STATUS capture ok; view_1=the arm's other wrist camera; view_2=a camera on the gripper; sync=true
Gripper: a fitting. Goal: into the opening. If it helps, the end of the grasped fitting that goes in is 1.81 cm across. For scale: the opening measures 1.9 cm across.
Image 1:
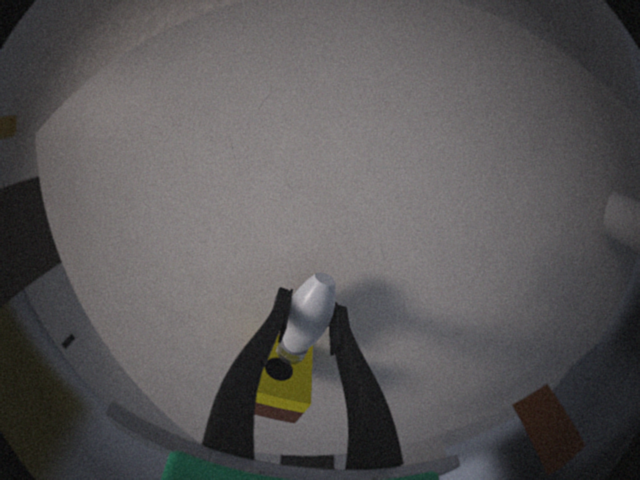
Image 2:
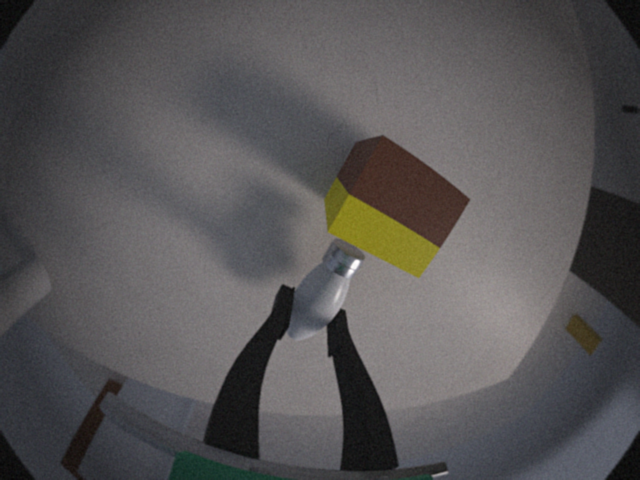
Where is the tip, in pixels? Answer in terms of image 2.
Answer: (349, 248)

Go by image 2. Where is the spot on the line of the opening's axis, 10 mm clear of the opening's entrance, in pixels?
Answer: (359, 256)

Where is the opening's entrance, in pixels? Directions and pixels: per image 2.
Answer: (371, 238)

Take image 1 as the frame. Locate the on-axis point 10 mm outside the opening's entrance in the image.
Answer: (283, 360)

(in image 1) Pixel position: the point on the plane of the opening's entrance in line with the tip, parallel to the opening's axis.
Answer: (285, 362)

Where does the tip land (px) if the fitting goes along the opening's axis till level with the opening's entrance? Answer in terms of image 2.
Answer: (361, 229)

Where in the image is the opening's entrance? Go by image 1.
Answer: (279, 368)

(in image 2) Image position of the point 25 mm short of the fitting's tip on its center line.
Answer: (324, 288)

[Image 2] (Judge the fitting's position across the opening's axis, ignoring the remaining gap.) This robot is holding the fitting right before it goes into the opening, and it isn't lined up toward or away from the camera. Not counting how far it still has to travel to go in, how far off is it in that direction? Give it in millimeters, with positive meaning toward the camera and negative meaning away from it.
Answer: -4.8 mm

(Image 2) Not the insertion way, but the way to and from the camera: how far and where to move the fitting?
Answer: 4.8 mm closer to the camera

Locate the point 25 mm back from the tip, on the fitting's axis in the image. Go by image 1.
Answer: (302, 328)

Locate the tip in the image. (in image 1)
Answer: (290, 353)

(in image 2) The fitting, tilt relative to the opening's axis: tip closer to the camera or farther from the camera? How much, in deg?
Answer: 0.0 degrees

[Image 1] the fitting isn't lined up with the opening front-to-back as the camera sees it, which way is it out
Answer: back, away from the camera

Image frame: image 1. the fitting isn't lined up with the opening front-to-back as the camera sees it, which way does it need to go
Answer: forward, toward the camera
